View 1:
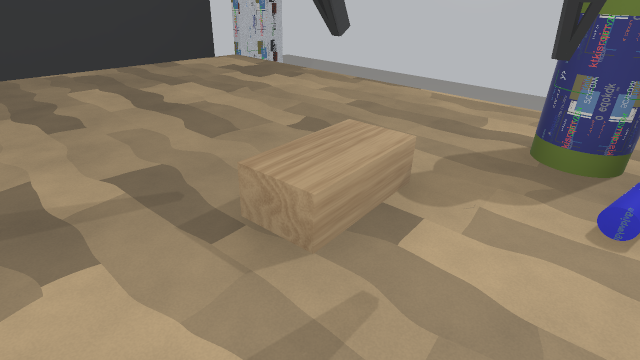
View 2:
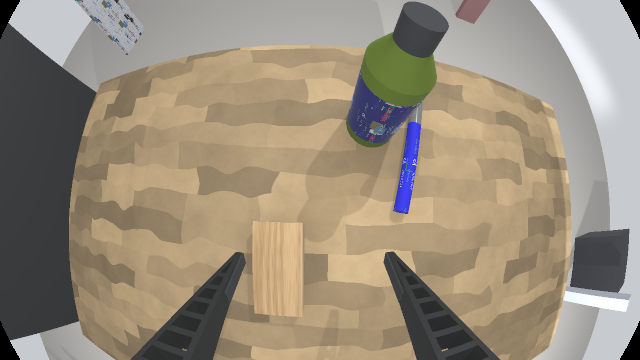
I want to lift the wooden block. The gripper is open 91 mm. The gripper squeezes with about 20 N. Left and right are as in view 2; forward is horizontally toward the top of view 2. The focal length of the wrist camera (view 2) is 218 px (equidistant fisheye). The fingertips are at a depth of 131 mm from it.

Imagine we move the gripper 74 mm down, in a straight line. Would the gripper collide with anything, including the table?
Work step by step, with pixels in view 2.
Path of the gripper's tip: (314, 260) to (315, 246)
Height above the table: 81 mm to 7 mm
After 52 mm, a finger hits the wooden block at (262, 252).
Answer: Yes.

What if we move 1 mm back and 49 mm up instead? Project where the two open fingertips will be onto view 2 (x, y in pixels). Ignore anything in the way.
(210, 276) and (416, 276)

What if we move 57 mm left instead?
(175, 249) and (295, 259)

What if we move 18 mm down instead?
(252, 253) and (377, 253)

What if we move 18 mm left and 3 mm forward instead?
(220, 251) and (357, 254)

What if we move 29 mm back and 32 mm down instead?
(258, 286) and (371, 285)

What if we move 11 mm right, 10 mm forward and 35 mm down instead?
(271, 239) and (384, 237)

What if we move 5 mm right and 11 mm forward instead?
(252, 241) and (392, 239)

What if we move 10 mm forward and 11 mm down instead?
(249, 240) and (379, 240)
